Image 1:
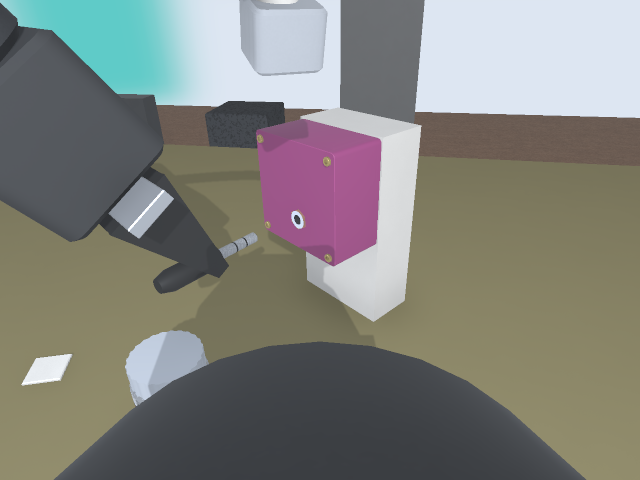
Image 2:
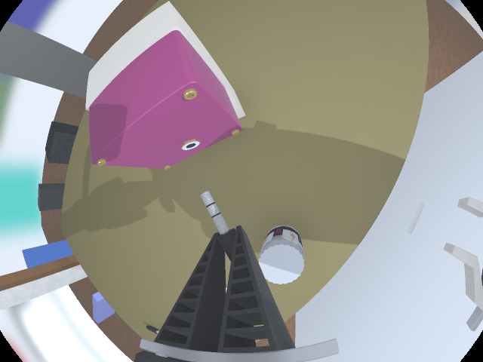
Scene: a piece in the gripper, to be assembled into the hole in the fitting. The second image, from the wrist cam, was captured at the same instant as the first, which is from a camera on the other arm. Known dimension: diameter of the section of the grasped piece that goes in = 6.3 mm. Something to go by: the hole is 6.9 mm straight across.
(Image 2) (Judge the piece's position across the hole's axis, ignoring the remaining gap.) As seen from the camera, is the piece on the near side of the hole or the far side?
far
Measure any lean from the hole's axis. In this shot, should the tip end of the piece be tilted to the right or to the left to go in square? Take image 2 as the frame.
It should be tilted to the right.
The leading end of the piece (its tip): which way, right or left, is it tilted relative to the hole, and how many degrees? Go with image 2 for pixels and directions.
Left, 7°
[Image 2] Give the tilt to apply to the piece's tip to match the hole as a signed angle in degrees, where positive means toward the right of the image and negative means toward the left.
+7°
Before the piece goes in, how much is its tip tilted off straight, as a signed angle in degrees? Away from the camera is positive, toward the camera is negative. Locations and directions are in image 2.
+4°
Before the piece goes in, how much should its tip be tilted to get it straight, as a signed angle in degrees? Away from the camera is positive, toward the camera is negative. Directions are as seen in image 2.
-4°
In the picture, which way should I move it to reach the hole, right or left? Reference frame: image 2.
right
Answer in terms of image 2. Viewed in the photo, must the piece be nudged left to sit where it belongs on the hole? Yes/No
No
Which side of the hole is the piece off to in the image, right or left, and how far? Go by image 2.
Left, 1.7 mm
